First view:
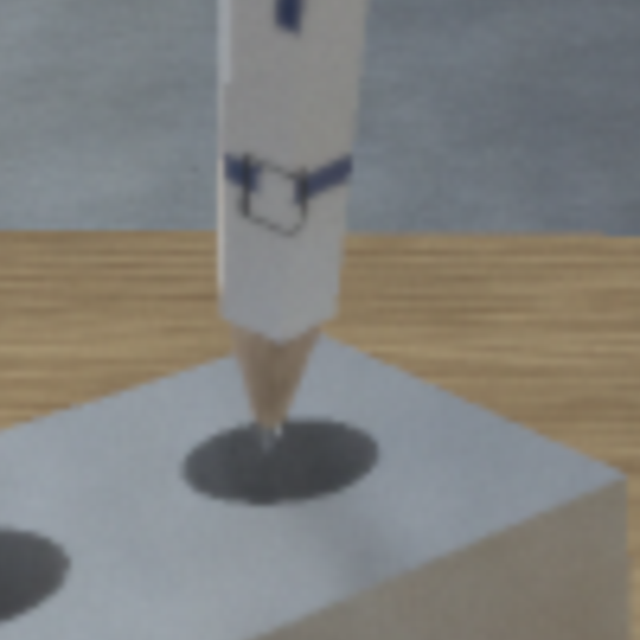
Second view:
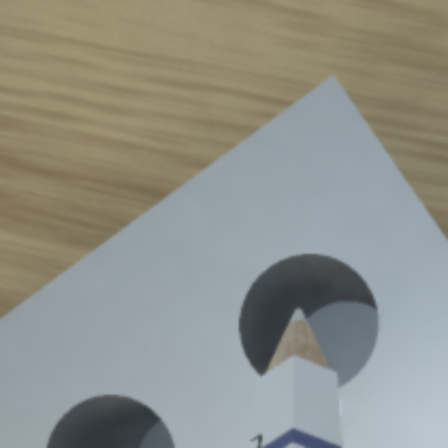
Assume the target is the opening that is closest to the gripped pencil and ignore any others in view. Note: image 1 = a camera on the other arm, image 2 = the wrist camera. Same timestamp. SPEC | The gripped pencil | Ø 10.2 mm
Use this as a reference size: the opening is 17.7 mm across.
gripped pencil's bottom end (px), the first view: (267, 449)
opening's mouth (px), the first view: (281, 459)
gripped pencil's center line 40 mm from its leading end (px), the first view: (284, 141)
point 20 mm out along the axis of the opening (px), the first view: (254, 246)
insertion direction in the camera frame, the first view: [0.02, 0.86, 0.51]
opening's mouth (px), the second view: (308, 324)
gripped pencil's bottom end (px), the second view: (298, 312)
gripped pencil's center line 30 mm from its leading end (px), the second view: (298, 429)
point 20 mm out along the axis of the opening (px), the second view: (281, 301)
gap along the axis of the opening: 0.000 m
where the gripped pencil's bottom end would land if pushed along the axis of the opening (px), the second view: (299, 312)
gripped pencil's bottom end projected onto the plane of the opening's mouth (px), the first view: (268, 453)
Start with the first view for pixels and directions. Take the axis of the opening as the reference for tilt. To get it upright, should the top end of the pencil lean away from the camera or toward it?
away
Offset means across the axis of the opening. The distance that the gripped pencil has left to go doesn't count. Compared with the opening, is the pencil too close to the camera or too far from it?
Too far
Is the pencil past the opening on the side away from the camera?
Yes
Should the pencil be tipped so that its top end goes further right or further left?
left
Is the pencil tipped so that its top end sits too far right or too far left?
right
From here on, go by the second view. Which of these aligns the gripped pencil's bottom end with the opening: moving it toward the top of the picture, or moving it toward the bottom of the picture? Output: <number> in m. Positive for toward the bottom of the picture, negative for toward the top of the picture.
0.001
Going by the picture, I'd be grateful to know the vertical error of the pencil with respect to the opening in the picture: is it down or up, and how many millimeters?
Up, 1 mm
